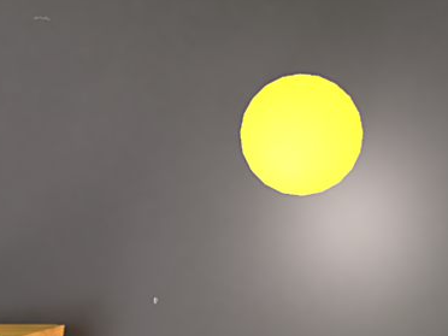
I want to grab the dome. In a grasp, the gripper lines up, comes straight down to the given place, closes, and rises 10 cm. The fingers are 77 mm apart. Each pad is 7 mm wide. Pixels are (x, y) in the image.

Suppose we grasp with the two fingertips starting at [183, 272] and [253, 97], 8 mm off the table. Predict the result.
A finger hits the dome on the way in.
